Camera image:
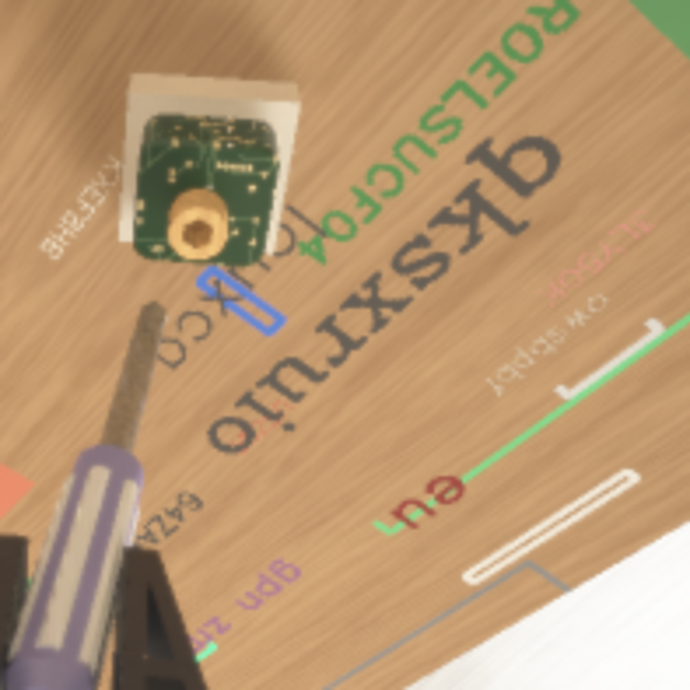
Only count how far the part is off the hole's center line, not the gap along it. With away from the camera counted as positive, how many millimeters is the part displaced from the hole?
18.7 mm

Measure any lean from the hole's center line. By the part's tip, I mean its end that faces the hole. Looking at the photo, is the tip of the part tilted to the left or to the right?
To the right.

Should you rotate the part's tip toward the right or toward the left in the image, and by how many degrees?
Toward the left, 5°

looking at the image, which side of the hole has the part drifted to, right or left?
left

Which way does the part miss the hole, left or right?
left
